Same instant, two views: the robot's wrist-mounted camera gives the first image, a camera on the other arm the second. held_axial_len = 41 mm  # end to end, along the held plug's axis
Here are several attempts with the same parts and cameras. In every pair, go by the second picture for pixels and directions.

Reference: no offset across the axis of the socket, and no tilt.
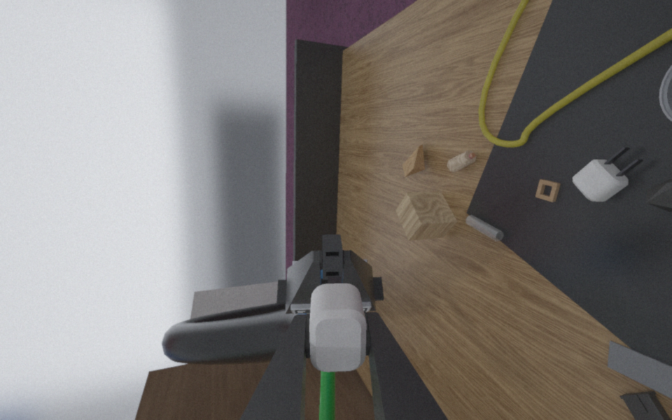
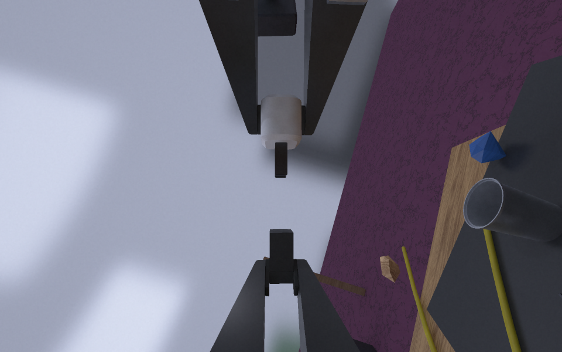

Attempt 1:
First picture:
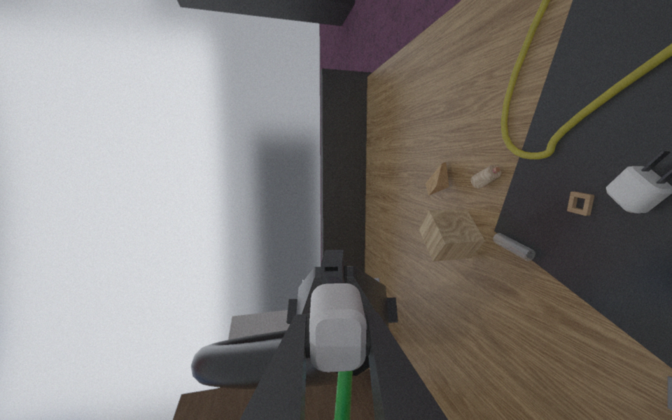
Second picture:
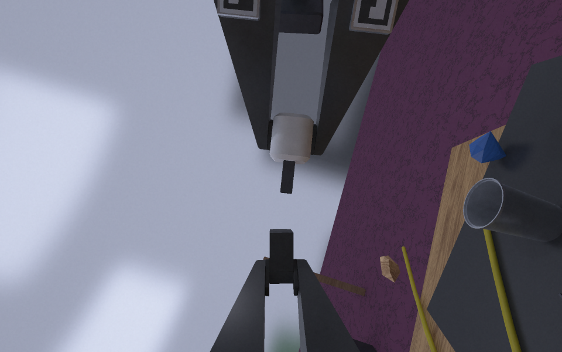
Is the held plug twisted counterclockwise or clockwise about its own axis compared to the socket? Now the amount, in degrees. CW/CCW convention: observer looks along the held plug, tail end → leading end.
Clockwise, 2 degrees
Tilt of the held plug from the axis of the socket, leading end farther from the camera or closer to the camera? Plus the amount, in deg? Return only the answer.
Farther, 5 degrees
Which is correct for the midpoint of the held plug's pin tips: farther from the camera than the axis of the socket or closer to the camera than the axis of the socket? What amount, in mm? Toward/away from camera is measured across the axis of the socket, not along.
Farther, 3.9 mm
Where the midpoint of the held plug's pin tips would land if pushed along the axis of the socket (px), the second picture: (286, 230)
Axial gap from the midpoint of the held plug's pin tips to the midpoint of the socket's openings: 20.1 mm

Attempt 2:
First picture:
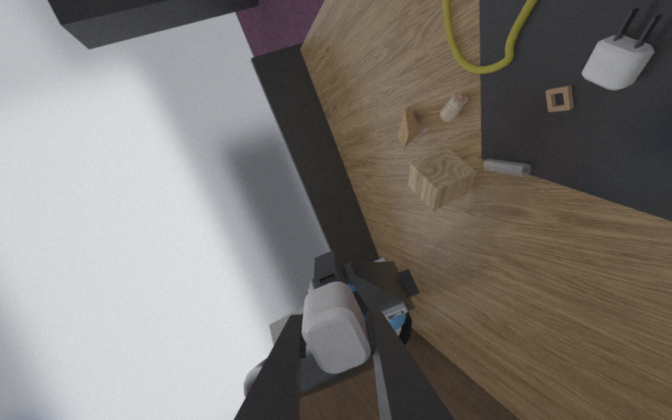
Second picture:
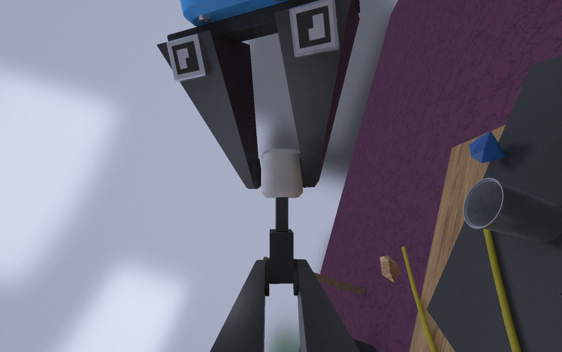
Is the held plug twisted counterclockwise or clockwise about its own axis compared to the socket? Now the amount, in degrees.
0 degrees
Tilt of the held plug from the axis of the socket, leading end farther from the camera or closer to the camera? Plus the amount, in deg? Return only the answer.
0 degrees
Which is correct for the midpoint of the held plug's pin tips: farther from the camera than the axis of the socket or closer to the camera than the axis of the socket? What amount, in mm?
0.0 mm
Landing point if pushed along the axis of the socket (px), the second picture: (281, 230)
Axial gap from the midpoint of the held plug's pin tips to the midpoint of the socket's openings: 0.2 mm
